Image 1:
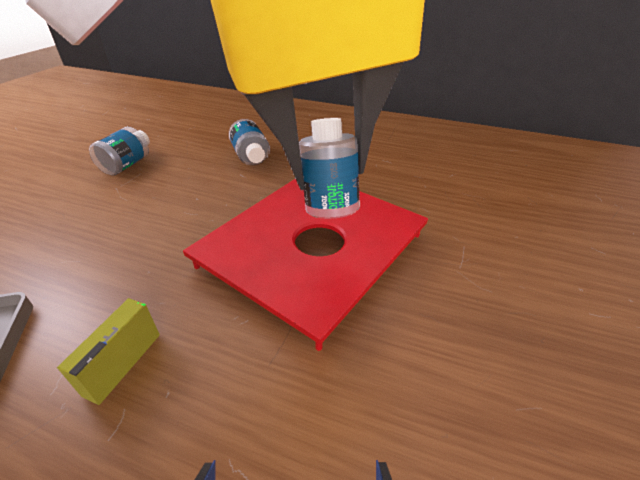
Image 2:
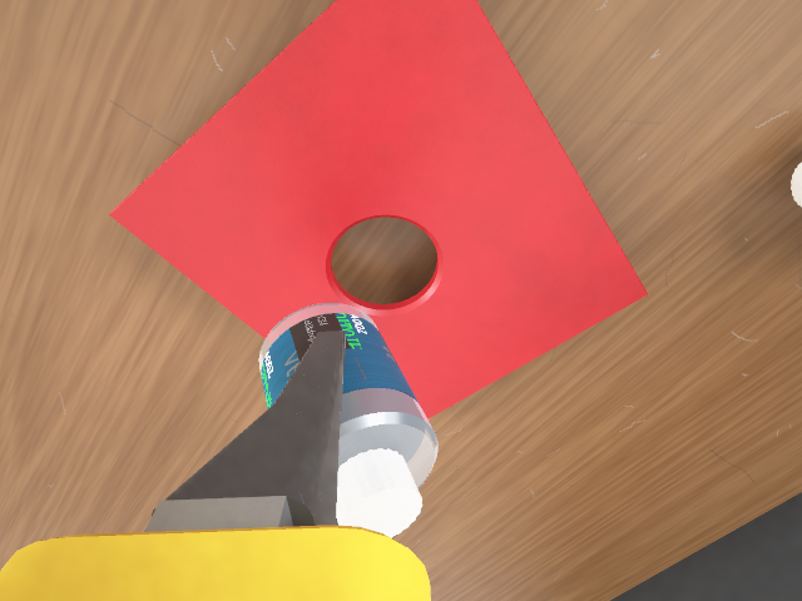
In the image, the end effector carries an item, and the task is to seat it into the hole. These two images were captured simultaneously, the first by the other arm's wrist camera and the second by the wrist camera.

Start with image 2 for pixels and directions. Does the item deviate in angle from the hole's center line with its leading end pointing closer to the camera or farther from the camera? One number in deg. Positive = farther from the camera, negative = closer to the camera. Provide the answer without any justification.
2

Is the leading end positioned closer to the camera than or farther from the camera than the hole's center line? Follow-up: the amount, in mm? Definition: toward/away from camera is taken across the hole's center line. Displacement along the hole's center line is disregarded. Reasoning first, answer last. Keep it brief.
Image 2: leading end at [320, 351], hole at [385, 268]
Image 1: leading end at [332, 209], hole at [319, 237]
Let g be the gap along the axis, d the offset away from image 2's camera, and s the offset to the right in image 2
s ≈ -23.6 mm
In image 2 it looks 26.7 mm out along the axis: 0.52 g + 0.85 d + 0.09 s = 26.7
In image 1 it looks 21.5 mm out along the axis: 0.77 g + 0.13 d + 0.63 s = 21.5
Solving: g = 46.3 mm, d = 5.6 mm
Final answer: farther, 5.6 mm

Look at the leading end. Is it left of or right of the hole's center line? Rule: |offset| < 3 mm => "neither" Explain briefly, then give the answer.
Leading end at [320, 351], hole at [385, 268]
Gap along the axis ≈ 46.5 mm
Pushed straight in, it lands at [328, 278]
Its miss has a component of 56.5 px left
Scale that way ≈ 2.4 px/mm
Offset = 56.5 / 2.4 = 23.5 mm
Final answer: left
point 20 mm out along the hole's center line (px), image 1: [319, 219]
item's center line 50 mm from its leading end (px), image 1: [327, 144]
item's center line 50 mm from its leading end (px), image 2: [363, 464]
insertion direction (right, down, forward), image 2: [-0.07, -0.57, 0.82]
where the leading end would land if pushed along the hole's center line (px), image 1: [331, 254]
